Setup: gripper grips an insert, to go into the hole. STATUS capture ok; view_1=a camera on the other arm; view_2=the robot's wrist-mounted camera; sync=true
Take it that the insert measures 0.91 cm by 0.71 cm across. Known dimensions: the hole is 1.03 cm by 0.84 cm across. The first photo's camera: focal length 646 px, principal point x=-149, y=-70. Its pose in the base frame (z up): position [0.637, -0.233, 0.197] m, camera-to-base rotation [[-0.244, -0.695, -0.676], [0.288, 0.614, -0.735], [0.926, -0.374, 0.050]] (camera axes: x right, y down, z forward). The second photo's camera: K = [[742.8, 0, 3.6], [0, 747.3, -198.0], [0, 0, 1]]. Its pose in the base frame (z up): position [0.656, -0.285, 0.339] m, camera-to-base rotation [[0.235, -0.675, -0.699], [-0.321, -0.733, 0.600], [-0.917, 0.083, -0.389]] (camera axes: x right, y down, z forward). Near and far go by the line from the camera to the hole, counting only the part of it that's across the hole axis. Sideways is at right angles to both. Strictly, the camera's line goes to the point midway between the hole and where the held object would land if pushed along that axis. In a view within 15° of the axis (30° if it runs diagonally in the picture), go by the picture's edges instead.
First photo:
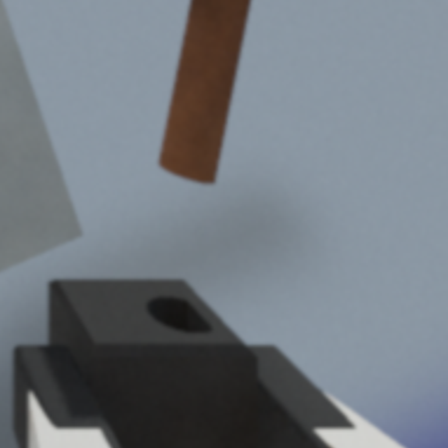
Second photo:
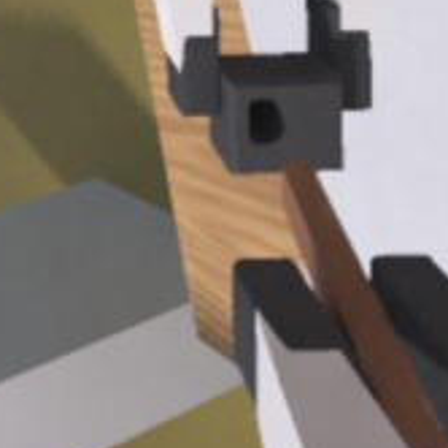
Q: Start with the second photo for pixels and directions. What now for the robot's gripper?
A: Swing the insert's back end 8° right and 7° to the far side, pivoting on its tip. Shift the insert 2.8 mm right. Then push it straight in.

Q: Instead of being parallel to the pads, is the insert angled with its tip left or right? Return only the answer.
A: Right
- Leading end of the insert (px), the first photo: x=187, y=172
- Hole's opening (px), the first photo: x=180, y=314
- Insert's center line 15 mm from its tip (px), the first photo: x=204, y=85
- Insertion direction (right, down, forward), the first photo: [0.00, 1.00, 0.00]
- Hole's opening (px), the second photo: x=263, y=122
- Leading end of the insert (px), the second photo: x=296, y=185
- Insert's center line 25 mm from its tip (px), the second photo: x=330, y=268
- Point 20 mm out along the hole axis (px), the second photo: x=301, y=168
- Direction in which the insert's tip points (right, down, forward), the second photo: [0.17, -0.01, 0.99]
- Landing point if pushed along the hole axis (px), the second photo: x=253, y=130
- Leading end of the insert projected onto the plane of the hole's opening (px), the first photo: x=187, y=307

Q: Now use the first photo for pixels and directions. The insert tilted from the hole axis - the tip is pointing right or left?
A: Left

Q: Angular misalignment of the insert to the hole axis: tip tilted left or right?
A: Left
